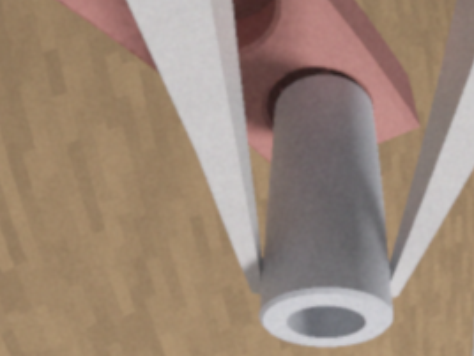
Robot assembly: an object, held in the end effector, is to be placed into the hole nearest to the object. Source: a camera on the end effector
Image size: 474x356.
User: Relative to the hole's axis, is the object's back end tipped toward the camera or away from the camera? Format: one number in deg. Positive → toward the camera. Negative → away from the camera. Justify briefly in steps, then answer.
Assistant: If it were straight, the object would be seen about 39° from end-on
It's seen about 39° from end-on
Its back end leans 39 - 39 = 0°
Final answer: 0
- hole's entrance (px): [317, 110]
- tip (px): [324, 113]
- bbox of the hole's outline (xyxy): [266, 69, 368, 145]
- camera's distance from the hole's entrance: 14.4 cm
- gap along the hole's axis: 0.8 mm
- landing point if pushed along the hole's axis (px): [324, 111]
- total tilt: 0 degrees
